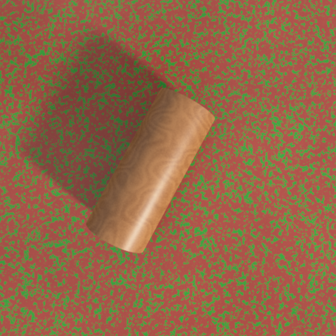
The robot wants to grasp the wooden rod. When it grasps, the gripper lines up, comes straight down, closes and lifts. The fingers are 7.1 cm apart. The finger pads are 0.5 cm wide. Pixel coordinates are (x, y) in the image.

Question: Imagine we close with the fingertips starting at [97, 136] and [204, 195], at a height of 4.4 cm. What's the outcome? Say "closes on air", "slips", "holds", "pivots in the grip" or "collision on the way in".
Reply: closes on air
